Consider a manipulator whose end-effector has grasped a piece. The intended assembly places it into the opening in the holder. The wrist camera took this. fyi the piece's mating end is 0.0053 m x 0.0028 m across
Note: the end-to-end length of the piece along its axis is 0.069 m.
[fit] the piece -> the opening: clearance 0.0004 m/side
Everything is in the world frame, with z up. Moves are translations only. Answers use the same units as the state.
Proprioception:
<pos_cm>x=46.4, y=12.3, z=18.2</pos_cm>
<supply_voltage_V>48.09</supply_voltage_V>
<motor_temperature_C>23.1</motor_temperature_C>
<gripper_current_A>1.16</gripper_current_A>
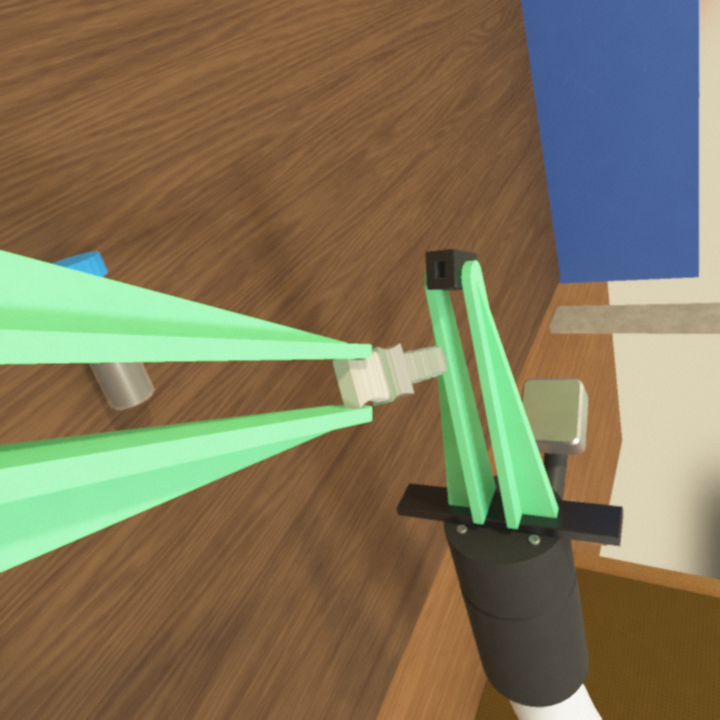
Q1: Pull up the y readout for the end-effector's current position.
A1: 12.3
